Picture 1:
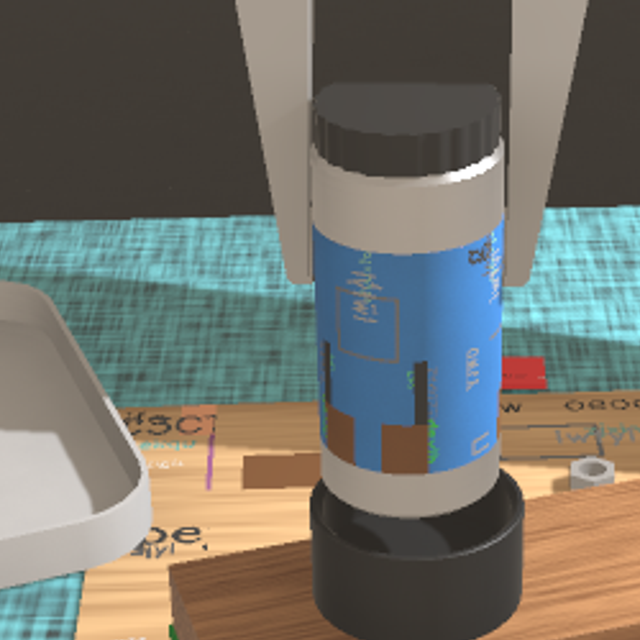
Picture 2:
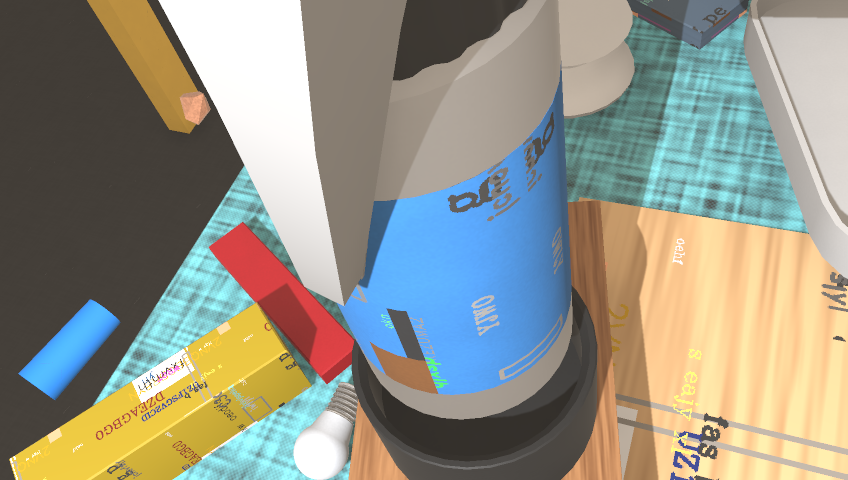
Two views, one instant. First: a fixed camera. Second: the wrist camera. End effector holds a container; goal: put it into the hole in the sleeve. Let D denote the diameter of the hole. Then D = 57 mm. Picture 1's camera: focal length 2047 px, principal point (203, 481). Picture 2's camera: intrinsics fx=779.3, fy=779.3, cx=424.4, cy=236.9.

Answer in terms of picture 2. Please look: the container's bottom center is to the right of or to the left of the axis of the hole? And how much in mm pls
right, 0.5 mm
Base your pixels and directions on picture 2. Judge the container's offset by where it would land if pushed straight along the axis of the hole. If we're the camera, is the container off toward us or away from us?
away from us
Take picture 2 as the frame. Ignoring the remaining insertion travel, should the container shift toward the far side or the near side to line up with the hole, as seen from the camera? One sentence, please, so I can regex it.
It should shift toward the near side.
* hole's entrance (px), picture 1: (416, 500)
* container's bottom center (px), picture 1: (410, 474)
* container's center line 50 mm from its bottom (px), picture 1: (408, 325)
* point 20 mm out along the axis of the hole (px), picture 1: (415, 442)
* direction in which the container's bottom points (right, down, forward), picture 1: [0.06, 0.85, 0.52]
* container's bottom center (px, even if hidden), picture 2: (466, 323)
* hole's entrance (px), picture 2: (471, 347)
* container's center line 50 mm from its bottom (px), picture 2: (434, 202)
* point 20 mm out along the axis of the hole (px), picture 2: (460, 308)
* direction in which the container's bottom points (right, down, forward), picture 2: [0.17, 0.57, 0.80]
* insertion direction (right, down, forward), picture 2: [0.17, 0.57, 0.80]
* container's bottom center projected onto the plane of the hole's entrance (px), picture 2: (471, 340)
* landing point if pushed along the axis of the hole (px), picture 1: (410, 501)
